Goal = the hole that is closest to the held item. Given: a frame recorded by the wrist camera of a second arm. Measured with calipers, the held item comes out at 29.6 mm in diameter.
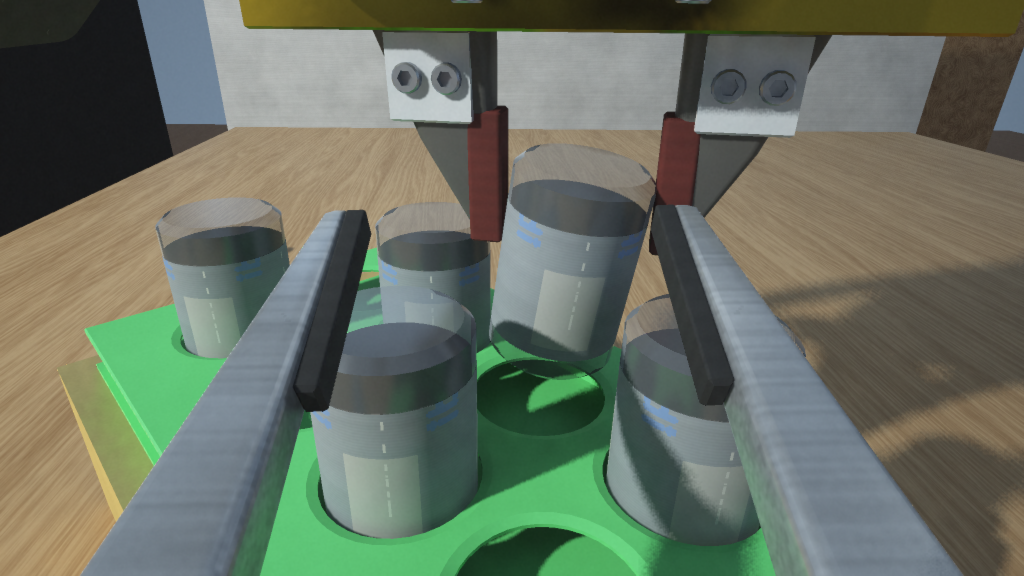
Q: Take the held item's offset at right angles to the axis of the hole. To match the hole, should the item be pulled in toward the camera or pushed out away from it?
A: Pulled in

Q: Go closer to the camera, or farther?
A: Closer.

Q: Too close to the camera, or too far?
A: Too far.

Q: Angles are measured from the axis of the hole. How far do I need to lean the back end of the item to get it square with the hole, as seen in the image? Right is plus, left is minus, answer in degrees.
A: -7.2°

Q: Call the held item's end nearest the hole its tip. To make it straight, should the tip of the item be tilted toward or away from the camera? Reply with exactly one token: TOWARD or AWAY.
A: TOWARD

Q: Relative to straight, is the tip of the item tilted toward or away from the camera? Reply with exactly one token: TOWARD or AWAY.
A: AWAY

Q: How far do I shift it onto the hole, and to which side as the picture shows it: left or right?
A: 2 mm to the left
